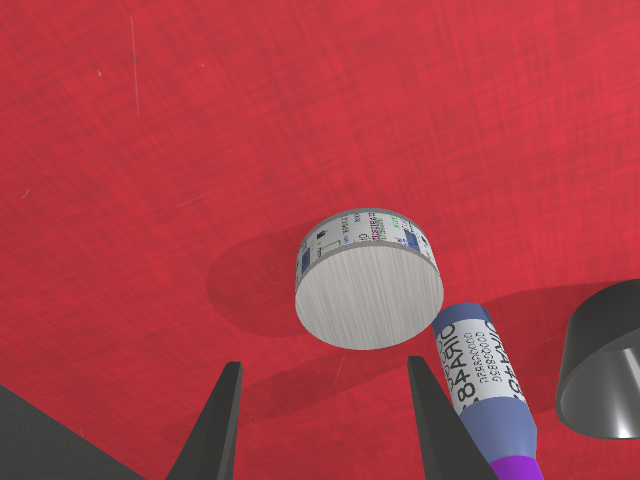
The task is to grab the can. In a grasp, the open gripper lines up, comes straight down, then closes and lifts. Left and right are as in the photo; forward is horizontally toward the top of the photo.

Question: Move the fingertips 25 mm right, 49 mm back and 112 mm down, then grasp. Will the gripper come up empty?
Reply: Yes.

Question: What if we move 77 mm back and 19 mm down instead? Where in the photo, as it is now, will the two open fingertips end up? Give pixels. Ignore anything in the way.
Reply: (266, 436) and (378, 432)

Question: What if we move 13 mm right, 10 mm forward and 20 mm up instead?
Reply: (280, 408) and (477, 402)

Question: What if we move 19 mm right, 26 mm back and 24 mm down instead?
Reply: (307, 352) and (437, 348)
